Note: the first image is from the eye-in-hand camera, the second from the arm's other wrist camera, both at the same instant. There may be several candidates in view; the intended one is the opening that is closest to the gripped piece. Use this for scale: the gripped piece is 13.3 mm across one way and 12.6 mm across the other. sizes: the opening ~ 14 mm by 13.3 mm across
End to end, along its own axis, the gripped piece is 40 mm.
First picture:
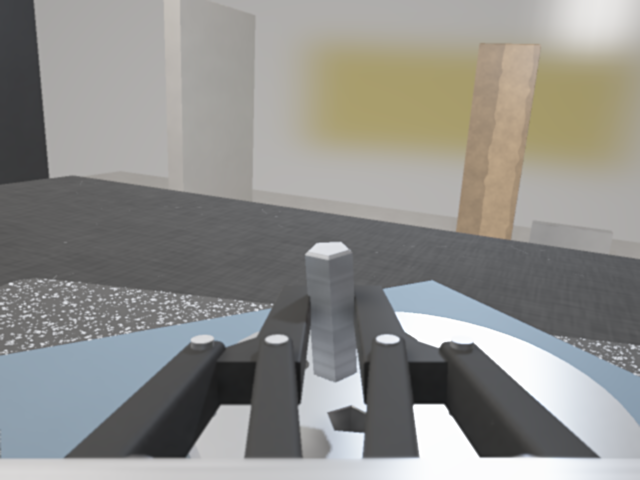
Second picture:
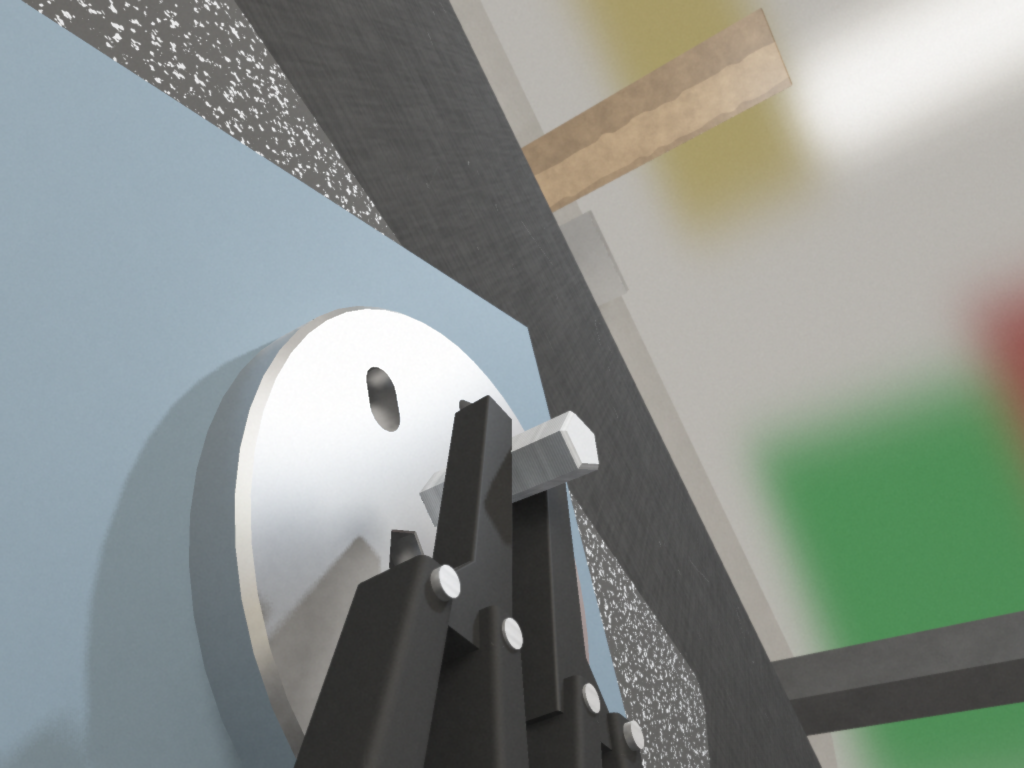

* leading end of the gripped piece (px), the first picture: (335, 372)
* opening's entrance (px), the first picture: (350, 419)
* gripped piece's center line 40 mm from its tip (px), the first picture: (328, 249)
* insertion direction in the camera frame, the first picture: [-0.06, 0.96, 0.27]
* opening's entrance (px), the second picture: (408, 557)
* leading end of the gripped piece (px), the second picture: (438, 503)
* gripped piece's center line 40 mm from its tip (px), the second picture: (582, 441)
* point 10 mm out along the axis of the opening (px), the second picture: (443, 545)
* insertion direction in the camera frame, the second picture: [-0.85, 0.36, 0.39]
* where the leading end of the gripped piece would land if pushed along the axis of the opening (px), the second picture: (401, 516)
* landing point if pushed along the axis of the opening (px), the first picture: (333, 402)

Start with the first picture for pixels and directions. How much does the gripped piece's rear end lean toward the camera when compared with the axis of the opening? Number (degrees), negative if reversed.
4

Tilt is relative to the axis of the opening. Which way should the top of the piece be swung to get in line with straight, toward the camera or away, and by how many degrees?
Away from the camera, 4°

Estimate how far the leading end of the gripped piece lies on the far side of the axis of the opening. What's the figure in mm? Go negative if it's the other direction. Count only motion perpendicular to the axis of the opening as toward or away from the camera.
7.9

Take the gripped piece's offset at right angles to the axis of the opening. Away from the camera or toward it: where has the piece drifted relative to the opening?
Away from it

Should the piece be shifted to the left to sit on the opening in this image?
No

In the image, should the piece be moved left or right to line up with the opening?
Right

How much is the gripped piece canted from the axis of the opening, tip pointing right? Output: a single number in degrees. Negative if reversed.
6

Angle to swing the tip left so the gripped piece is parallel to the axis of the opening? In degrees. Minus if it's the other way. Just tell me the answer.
6

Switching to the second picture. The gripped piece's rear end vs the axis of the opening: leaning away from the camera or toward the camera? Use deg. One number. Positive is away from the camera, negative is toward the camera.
-7

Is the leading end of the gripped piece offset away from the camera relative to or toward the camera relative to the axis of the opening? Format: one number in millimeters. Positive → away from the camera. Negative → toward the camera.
2.3

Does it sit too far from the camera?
Yes.
